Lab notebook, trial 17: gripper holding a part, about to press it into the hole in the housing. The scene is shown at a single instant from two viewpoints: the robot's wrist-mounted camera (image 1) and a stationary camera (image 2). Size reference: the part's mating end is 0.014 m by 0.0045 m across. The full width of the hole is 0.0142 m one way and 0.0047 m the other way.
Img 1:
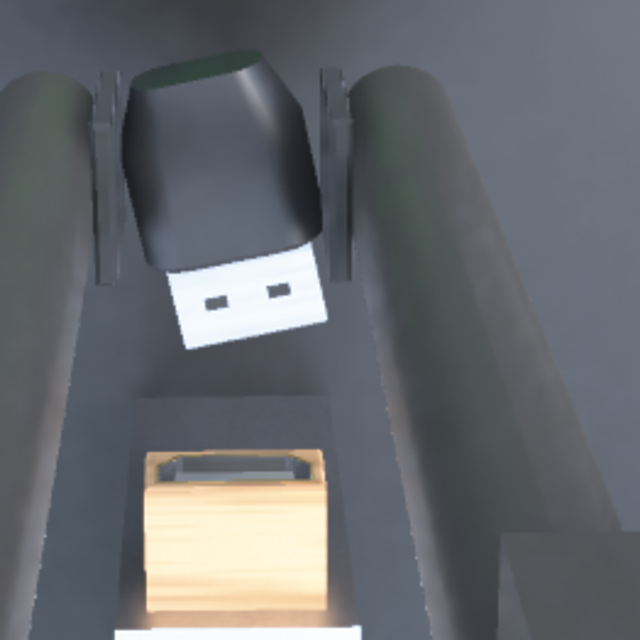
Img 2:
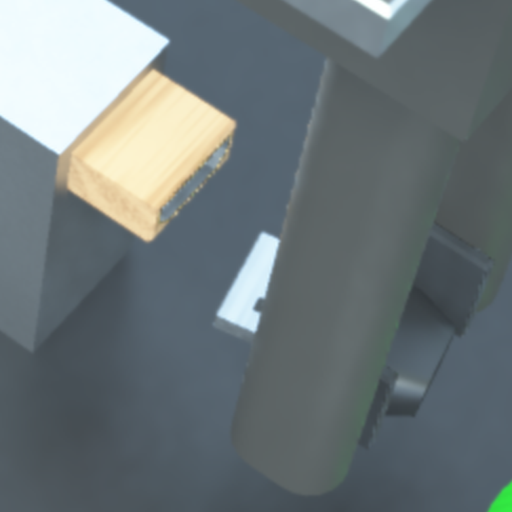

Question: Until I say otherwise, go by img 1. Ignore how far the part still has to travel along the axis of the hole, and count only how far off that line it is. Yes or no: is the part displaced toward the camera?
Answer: No

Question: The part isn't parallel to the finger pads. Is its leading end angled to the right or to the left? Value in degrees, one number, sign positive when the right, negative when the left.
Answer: +12

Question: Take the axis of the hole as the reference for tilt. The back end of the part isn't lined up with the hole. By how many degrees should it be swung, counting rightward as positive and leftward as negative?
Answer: +12°

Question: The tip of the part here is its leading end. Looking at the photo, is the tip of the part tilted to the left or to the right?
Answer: To the right.

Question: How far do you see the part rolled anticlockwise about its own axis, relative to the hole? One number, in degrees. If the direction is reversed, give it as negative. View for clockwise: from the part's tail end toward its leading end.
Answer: 0

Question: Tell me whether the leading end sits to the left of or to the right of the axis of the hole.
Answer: Right
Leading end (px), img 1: (256, 326)
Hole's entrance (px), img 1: (234, 468)
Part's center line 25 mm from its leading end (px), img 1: (200, 88)
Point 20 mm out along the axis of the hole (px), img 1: (231, 272)
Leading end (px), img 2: (236, 282)
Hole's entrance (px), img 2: (193, 183)
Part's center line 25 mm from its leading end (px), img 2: (420, 365)
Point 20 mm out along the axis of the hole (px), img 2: (326, 270)
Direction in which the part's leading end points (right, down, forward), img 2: [-0.88, -0.41, 0.22]
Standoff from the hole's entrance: 0.010 m
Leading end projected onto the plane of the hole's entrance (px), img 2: (173, 240)
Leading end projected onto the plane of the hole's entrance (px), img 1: (257, 417)

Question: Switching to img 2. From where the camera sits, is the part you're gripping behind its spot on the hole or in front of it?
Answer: Behind

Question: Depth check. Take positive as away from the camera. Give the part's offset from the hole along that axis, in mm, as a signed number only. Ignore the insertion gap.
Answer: +7
